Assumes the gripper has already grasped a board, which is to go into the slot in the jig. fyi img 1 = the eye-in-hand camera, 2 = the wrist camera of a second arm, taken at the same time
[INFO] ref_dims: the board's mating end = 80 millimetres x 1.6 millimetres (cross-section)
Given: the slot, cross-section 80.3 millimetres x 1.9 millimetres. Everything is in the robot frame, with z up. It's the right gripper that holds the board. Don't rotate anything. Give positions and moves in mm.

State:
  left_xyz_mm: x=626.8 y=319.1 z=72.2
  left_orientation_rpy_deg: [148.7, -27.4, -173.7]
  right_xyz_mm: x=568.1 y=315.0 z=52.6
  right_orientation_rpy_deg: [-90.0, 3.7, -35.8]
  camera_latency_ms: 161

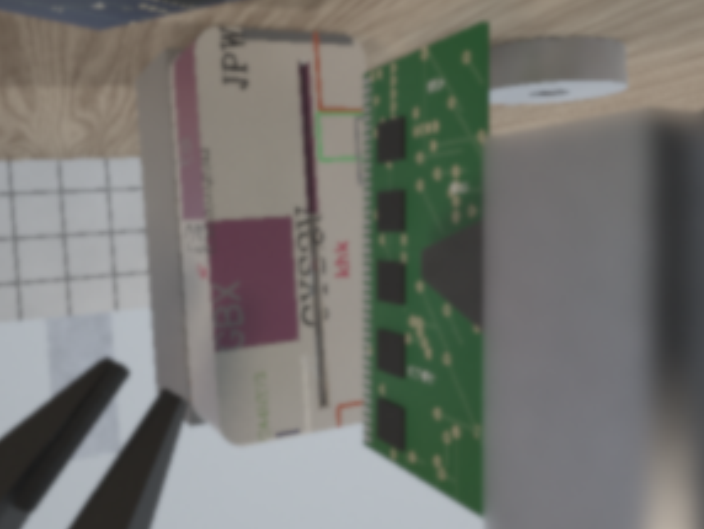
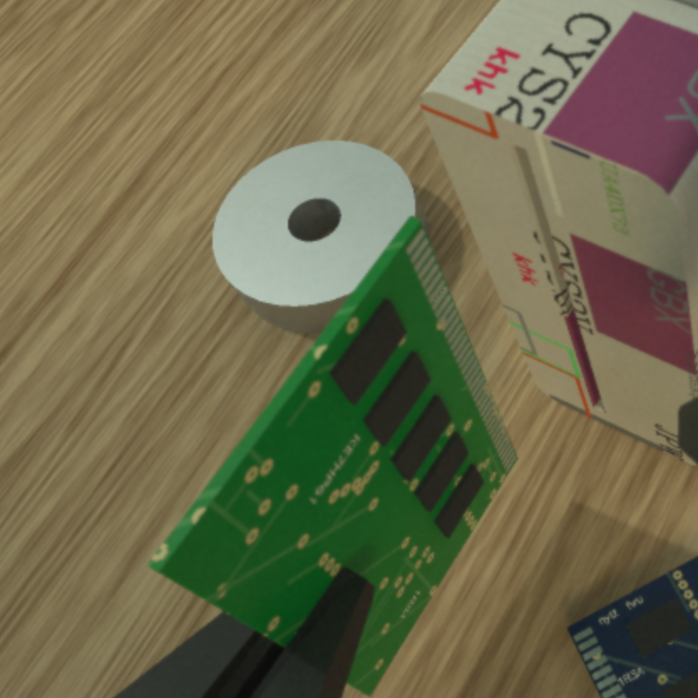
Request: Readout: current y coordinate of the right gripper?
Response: 315.0 mm
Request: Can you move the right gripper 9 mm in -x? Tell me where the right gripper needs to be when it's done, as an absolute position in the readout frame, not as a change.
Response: x=559.1 y=315.0 z=52.6
